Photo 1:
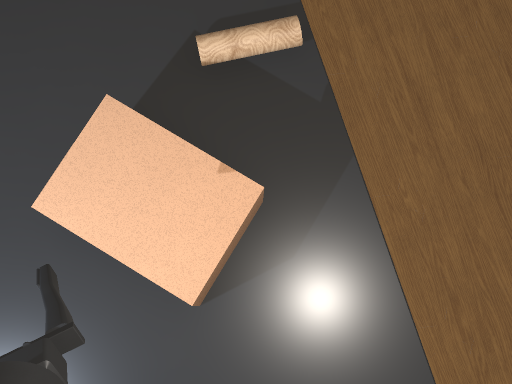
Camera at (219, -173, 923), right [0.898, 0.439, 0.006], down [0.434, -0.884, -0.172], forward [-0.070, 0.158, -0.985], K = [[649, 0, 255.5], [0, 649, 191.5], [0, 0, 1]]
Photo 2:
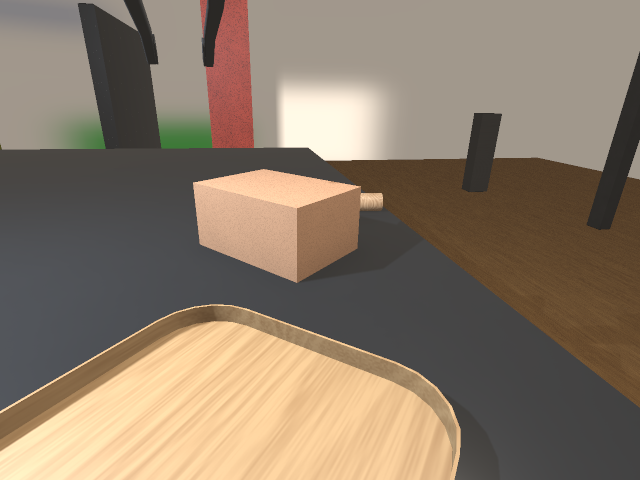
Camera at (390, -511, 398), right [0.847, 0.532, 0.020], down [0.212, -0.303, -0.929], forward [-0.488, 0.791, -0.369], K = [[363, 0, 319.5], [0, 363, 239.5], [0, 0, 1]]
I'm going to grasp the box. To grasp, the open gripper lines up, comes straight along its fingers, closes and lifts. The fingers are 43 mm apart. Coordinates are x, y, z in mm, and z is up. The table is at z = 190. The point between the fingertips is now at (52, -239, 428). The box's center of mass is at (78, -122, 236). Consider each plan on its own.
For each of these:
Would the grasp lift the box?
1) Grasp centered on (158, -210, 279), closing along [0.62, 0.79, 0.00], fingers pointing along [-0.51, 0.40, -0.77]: No
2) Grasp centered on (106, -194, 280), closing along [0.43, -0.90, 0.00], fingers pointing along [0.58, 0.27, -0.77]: No
